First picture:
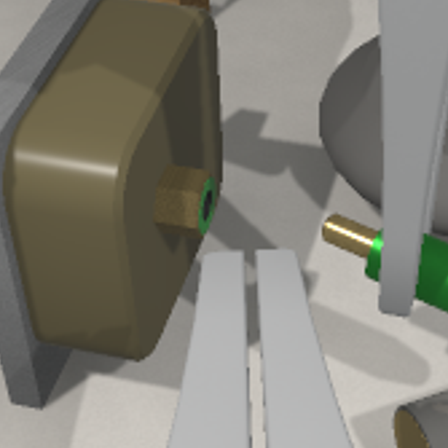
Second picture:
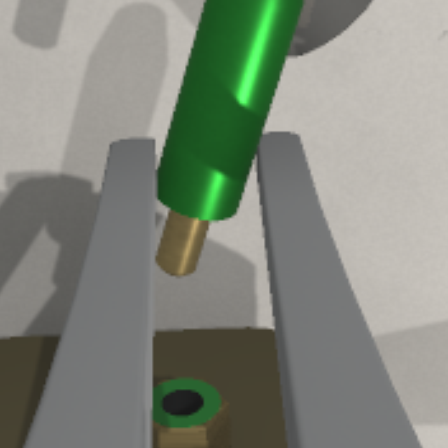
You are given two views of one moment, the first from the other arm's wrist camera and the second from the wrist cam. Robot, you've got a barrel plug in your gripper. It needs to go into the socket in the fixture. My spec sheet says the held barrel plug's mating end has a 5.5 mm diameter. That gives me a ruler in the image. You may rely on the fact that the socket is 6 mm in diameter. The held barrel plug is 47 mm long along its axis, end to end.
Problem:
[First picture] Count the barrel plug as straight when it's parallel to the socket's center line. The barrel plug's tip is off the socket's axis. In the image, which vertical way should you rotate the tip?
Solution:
Down
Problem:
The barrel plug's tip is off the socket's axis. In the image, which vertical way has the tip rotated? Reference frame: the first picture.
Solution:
Up
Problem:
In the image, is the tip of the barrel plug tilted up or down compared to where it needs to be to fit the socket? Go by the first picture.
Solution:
up
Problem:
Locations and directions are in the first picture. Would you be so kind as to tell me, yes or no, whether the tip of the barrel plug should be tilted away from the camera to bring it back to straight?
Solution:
No
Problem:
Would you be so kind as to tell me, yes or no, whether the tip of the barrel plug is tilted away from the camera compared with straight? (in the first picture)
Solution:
Yes
